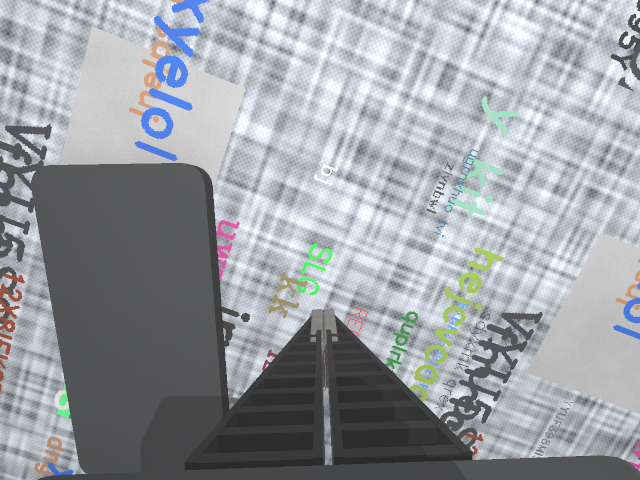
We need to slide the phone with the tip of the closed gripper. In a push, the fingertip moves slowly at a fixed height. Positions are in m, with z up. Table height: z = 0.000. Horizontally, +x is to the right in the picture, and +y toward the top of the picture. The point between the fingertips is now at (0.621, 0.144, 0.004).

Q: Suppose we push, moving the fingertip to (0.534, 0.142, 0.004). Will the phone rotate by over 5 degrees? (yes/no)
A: no

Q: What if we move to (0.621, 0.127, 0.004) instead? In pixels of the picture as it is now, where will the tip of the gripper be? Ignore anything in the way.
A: (323, 358)

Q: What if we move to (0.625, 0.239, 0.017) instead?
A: (335, 104)

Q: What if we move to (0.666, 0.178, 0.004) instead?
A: (423, 256)
